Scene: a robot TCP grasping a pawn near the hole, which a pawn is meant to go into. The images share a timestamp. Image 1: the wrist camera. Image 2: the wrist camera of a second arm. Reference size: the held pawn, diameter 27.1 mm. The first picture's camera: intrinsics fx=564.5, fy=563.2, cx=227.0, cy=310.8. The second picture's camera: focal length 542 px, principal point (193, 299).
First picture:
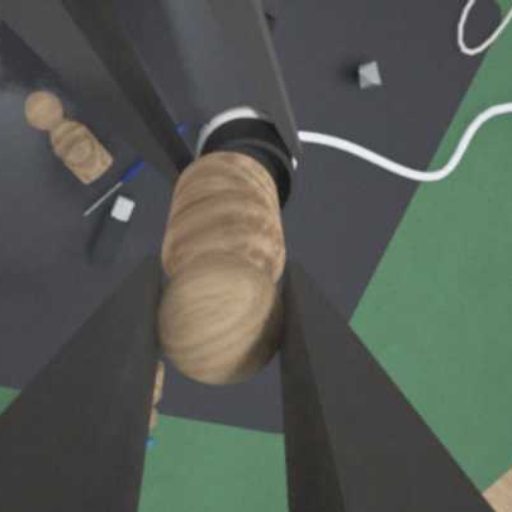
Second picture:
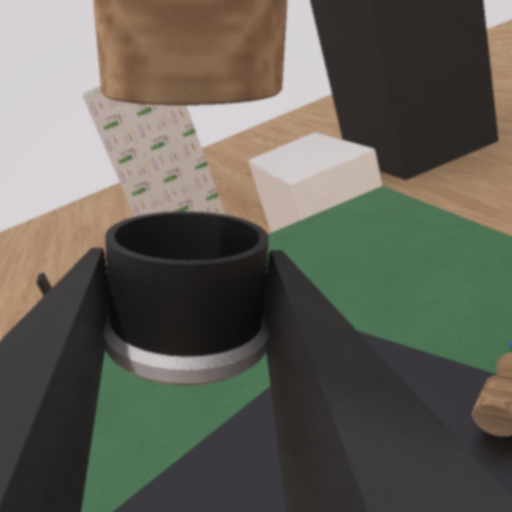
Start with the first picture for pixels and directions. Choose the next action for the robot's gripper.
Tilt the pawn's back end 3° further from the camera, pivoting on its leading end. Shift the pawn 0.006 m to the right and 0.009 m further from the camera. Then guide it straight in.
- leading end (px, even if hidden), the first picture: (225, 201)
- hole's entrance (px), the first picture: (246, 187)
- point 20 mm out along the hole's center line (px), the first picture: (246, 219)
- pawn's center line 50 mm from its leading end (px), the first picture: (221, 313)
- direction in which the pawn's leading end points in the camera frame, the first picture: [0.01, -0.58, 0.81]
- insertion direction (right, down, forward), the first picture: [0.02, -0.63, 0.78]
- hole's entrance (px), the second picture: (187, 234)
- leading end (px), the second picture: (191, 92)
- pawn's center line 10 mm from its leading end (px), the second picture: (190, 17)
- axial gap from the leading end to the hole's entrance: 0.026 m
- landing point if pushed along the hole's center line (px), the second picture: (189, 253)
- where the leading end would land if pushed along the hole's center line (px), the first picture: (227, 159)
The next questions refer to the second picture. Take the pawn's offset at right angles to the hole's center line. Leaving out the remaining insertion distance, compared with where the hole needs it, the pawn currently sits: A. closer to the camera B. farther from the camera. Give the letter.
A
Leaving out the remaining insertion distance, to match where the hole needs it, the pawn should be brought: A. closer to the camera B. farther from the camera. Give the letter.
B
